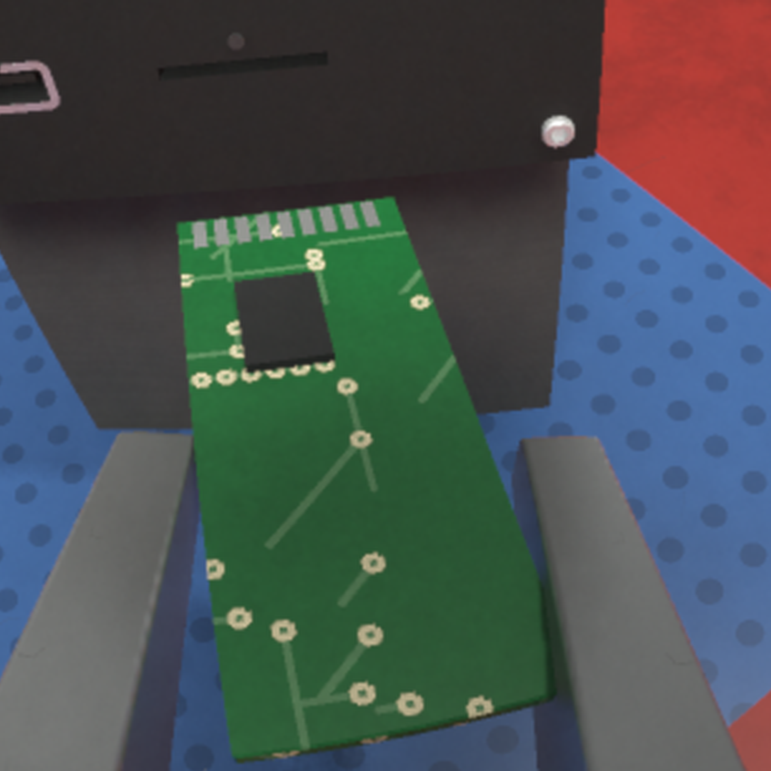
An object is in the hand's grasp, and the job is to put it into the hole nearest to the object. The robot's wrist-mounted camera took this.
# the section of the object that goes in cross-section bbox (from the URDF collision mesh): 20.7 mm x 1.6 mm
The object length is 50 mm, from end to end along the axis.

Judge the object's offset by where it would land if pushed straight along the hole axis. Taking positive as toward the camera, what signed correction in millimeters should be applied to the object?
-2.3 mm
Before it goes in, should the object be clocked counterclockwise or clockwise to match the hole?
counterclockwise
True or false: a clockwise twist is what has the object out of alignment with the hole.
True
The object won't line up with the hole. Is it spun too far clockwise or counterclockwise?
It's spun 7° too far clockwise.
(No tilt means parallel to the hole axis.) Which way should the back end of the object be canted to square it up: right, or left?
It should be canted left.
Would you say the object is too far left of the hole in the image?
No
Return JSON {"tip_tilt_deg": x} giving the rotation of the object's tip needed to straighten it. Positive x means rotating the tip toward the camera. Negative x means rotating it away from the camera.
{"tip_tilt_deg": 6}
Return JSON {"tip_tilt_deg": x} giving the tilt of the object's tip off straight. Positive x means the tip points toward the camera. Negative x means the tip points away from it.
{"tip_tilt_deg": -6}
